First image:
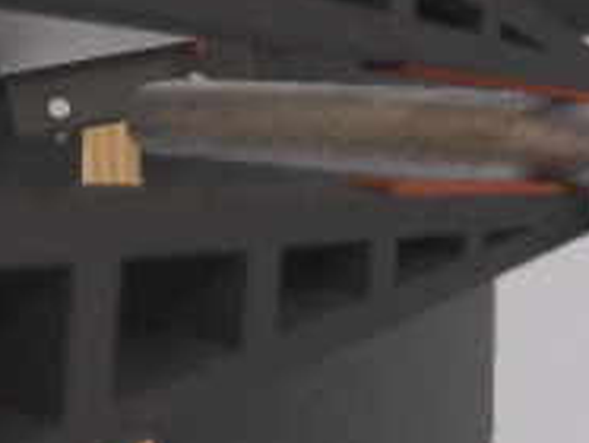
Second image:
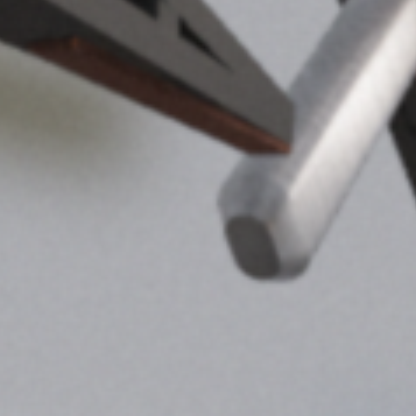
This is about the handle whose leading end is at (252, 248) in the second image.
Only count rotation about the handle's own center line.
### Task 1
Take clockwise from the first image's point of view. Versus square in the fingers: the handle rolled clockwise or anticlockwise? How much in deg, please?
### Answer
12.1° anticlockwise
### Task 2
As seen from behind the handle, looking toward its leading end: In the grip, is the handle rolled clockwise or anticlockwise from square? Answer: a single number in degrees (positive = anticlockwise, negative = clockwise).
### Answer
12.1
